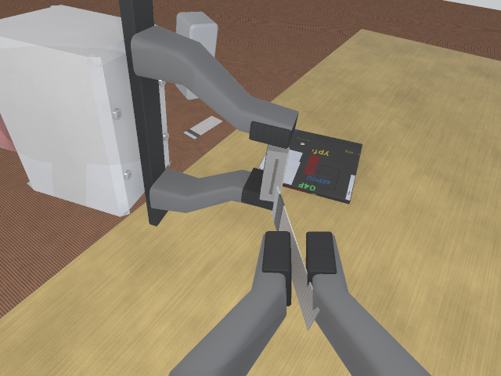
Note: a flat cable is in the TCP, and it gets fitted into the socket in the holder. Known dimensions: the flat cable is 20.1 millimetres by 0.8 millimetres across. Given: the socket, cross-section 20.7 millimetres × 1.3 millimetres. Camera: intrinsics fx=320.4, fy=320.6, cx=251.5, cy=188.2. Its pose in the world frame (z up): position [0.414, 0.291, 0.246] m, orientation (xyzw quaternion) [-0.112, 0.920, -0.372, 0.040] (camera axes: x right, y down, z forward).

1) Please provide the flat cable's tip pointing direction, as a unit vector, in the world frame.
[0.43, -0.90, 0.07]
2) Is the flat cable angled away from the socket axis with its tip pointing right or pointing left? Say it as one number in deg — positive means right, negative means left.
-18
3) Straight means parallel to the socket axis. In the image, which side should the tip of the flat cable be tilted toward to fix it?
Right
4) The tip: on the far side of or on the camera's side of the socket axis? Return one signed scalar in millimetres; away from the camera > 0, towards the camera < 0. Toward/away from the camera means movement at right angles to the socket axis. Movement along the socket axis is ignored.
2.2
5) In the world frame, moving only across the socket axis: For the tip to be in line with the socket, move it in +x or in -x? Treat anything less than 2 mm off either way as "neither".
neither
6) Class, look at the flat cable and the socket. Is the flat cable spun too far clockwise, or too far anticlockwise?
anticlockwise
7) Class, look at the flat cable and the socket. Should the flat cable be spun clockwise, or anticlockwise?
clockwise
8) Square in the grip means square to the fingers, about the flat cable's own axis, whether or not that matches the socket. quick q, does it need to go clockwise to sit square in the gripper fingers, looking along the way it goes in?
no
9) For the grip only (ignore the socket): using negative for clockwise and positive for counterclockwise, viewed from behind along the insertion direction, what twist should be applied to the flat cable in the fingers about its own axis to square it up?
10°
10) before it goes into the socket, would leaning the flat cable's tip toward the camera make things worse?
yes
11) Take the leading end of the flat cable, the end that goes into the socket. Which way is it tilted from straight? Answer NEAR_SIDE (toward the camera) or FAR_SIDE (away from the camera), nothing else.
NEAR_SIDE
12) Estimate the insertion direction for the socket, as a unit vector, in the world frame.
[0.13, -0.99, -0.11]
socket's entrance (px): (273, 178)
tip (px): (274, 201)
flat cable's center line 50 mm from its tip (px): (312, 319)
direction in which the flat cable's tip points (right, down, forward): [-0.21, -0.75, 0.62]
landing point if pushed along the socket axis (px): (276, 182)
